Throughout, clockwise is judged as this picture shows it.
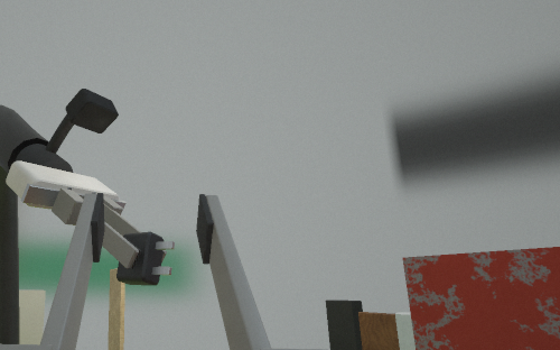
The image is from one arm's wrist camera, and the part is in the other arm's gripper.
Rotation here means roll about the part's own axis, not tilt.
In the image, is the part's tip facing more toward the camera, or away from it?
toward
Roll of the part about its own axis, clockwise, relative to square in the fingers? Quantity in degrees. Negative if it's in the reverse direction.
13
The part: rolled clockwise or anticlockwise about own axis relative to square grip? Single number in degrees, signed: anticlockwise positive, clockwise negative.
-13
